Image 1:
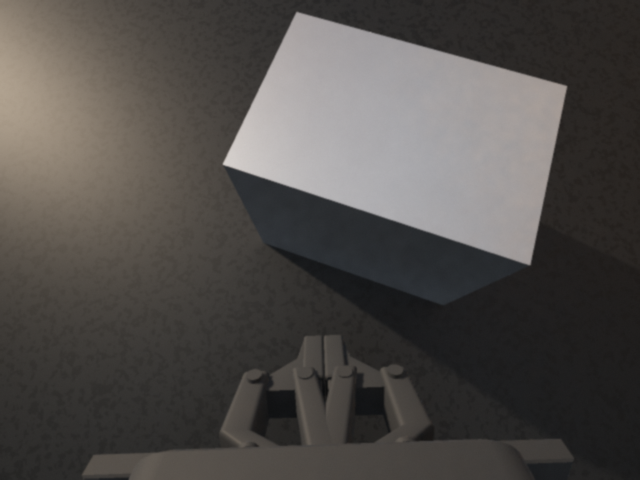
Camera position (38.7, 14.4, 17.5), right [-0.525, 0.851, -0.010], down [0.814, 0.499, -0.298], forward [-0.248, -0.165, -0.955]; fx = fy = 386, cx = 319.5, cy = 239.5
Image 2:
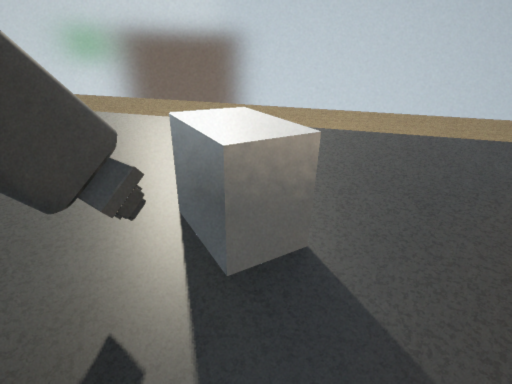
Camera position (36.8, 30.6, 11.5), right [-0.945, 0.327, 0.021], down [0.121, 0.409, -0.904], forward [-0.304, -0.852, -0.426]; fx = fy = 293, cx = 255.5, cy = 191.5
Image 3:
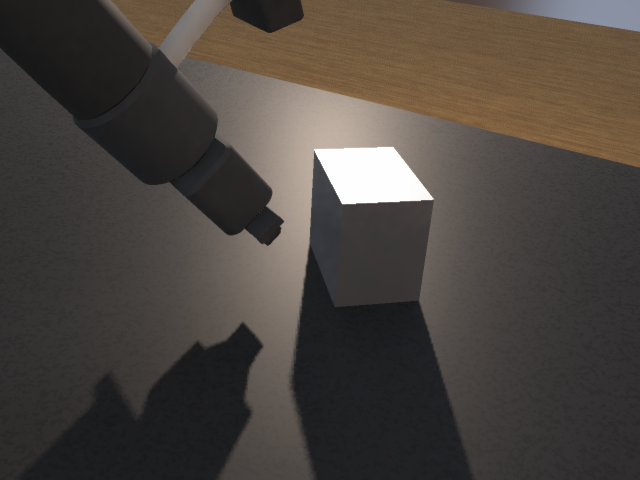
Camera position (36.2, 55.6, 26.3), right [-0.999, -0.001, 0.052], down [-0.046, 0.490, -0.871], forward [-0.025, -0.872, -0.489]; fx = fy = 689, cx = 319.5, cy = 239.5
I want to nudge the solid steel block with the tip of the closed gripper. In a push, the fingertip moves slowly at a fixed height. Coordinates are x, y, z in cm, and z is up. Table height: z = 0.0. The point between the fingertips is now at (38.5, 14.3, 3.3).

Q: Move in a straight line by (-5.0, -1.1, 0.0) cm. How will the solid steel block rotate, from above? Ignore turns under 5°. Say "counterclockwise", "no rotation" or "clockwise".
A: no rotation

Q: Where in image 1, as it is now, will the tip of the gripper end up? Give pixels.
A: (366, 222)

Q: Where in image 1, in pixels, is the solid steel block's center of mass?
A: (381, 181)

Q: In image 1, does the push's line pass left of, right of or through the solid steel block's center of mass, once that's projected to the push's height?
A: Through it

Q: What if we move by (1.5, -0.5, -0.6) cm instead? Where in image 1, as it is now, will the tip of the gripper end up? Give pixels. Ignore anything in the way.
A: (289, 381)

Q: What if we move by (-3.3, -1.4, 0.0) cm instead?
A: (337, 253)

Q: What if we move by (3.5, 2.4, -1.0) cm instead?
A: (329, 477)

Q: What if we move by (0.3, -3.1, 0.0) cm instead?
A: (247, 313)

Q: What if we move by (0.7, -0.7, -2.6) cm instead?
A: (300, 358)

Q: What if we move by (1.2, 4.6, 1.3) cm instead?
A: (436, 472)
